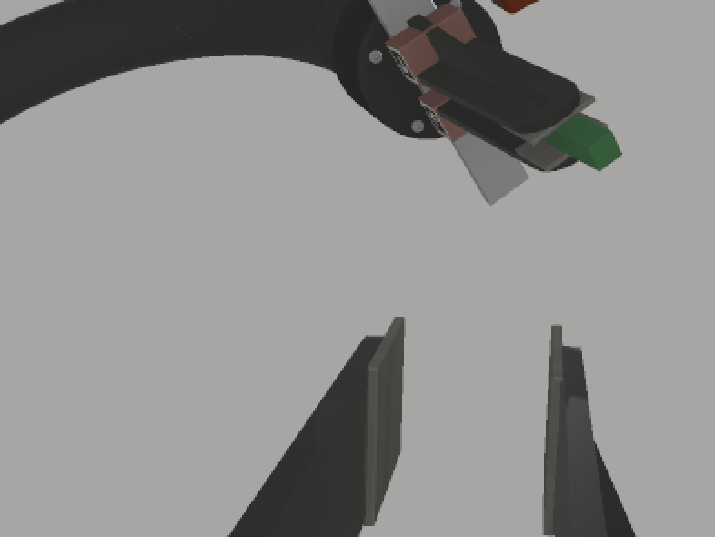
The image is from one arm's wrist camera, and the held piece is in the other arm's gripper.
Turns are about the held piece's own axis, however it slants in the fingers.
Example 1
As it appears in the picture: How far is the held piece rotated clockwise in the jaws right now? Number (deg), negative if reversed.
1
